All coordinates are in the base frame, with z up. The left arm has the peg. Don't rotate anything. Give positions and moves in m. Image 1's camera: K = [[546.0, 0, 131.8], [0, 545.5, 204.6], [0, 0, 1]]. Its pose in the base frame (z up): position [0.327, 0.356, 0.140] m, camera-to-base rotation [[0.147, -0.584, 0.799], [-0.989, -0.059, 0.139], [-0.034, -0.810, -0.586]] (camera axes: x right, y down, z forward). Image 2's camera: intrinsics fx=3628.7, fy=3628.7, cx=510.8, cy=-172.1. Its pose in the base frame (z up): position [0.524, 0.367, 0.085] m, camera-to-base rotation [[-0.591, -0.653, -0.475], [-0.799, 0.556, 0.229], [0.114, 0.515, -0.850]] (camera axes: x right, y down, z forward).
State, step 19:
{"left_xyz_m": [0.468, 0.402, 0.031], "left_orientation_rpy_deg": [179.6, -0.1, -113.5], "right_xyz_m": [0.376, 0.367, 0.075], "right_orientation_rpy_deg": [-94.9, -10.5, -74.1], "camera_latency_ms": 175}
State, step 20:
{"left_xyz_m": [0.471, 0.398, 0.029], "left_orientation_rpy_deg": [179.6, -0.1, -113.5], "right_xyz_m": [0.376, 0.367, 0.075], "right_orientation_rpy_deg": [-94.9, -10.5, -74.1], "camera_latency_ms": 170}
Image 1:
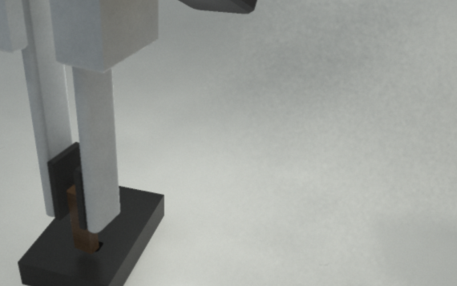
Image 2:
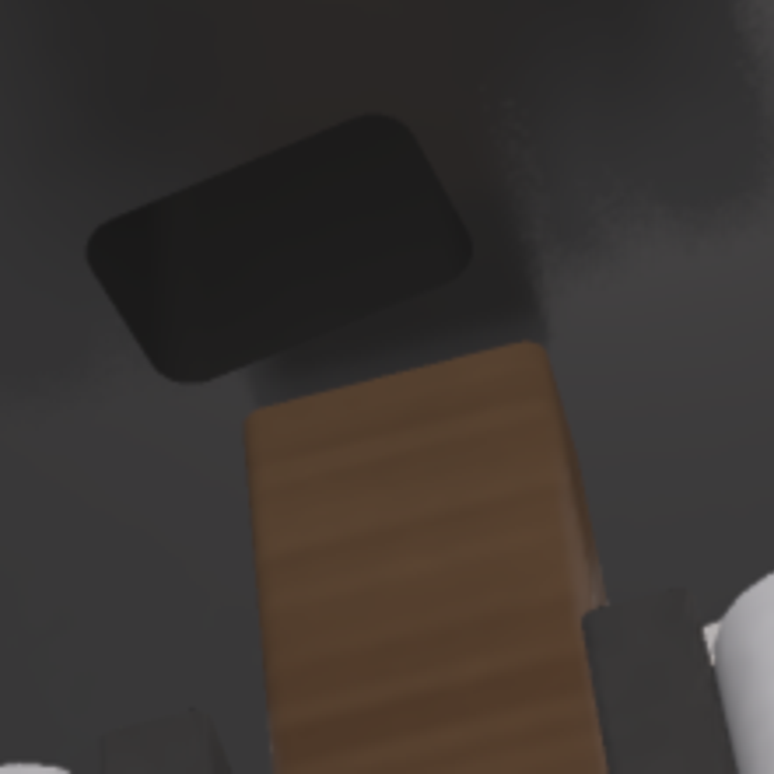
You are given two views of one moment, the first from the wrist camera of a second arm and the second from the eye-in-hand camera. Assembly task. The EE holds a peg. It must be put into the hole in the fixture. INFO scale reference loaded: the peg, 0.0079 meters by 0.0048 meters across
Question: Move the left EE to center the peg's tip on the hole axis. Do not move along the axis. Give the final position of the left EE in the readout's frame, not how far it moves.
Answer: [0.476, 0.398, 0.029]
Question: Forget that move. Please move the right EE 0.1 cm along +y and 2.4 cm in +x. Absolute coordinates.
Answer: [0.400, 0.368, 0.075]
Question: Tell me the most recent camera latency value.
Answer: 170 ms
